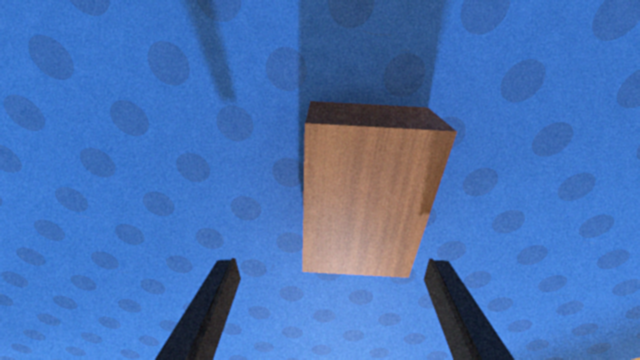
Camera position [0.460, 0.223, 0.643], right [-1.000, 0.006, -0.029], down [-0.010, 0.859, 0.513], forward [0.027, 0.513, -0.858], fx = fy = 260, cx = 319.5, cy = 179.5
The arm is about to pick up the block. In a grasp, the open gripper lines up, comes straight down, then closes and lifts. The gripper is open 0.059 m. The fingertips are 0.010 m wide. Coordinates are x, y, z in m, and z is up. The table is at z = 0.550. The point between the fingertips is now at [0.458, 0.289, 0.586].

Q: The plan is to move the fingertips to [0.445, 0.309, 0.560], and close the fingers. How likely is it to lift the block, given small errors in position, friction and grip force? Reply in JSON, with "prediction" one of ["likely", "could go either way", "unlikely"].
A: {"prediction": "could go either way"}
